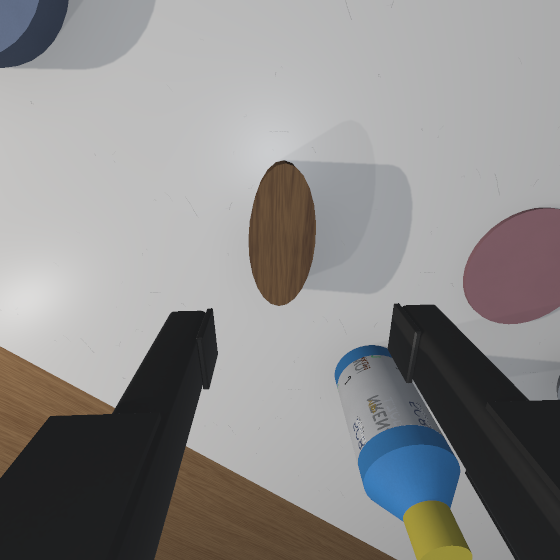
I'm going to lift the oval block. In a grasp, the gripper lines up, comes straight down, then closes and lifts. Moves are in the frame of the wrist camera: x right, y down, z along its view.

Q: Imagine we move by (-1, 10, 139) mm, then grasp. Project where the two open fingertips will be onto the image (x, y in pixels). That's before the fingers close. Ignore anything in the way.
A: (249, 316) and (329, 314)

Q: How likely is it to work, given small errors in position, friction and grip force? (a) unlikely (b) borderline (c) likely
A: a
